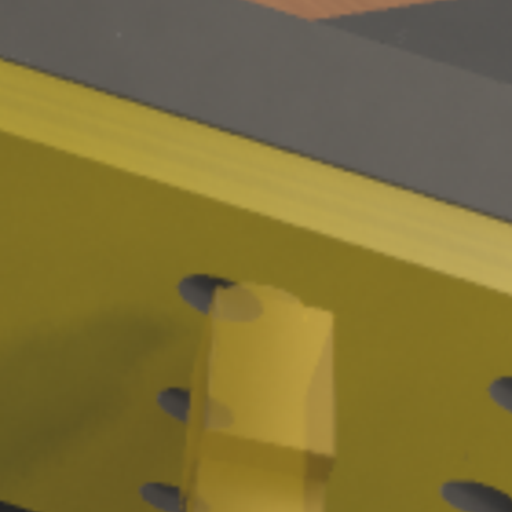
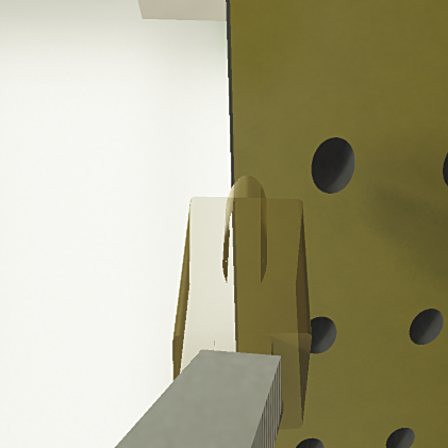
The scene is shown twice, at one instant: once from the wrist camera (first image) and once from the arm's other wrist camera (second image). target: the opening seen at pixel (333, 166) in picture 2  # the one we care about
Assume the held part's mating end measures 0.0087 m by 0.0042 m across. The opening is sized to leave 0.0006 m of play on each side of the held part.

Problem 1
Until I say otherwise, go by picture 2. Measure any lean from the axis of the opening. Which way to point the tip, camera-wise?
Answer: Toward the camera.

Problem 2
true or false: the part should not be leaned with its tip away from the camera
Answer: true

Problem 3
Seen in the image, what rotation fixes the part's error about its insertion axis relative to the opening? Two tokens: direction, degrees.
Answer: anticlockwise 3

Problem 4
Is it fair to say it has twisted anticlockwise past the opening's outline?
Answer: No

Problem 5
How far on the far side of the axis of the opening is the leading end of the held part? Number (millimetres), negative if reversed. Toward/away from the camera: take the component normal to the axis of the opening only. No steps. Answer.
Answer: -6.5

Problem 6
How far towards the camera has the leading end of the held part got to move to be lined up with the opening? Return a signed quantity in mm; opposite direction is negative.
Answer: -6.5

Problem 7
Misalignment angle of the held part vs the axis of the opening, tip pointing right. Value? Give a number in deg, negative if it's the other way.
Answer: 1
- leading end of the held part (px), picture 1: [263, 302]
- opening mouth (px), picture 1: [220, 298]
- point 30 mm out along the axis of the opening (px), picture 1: [144, 484]
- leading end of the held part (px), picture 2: [246, 207]
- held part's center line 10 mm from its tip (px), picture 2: [244, 266]
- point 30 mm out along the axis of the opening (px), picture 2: [360, 370]
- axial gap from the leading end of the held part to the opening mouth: 12.0 mm
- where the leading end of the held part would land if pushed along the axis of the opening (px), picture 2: [244, 134]
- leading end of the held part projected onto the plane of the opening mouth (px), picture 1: [289, 233]
